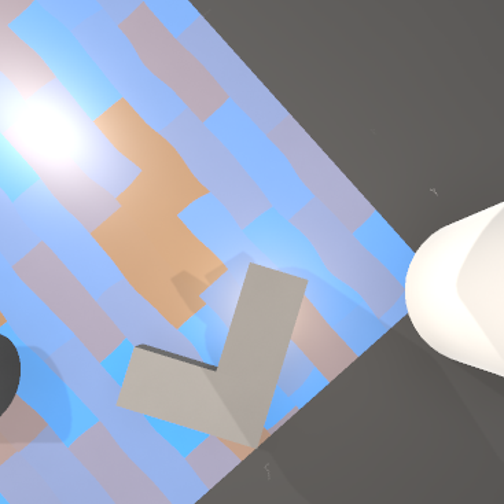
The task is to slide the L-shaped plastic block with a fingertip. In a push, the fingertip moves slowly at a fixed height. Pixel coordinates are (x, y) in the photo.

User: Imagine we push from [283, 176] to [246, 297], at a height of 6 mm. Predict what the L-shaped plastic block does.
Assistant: It slides along with almost no turn.
